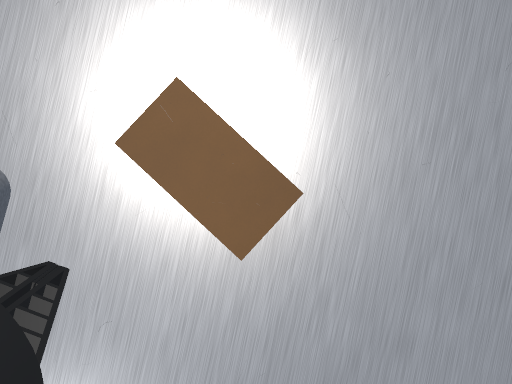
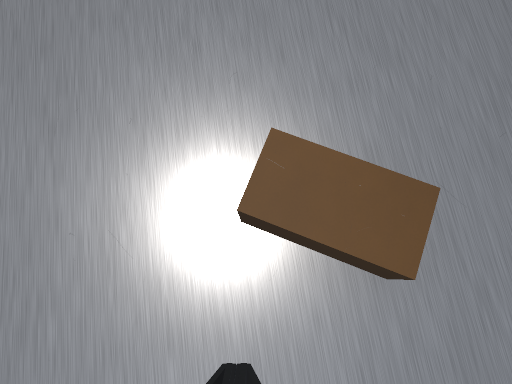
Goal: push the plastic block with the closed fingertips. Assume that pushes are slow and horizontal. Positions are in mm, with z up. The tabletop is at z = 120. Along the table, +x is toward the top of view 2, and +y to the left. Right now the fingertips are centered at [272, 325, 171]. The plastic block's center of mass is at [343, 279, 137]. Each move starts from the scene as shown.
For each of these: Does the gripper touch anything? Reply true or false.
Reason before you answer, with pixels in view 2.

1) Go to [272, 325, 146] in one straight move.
Path of the gripper's tip: [236, 374] to [240, 358]
Height above the table: 51 mm to 26 mm
Nothing is in the way.
Answer: false

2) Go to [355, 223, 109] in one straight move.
Path of the gripper's tip: [236, 374] to [413, 197]
Height above the table: 51 mm to -11 mm
After 70 mm, a finger hits the plastic block at [353, 259].
Answer: true

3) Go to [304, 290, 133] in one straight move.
Path of the gripper's tip: [236, 374] to [311, 283]
Height above the table: 51 mm to 13 mm
Nothing is in the way.
Answer: false

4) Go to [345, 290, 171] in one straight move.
Path of the gripper's tip: [236, 374] to [321, 186]
Height above the table: 51 mm to 51 mm
Nothing is in the way.
Answer: false
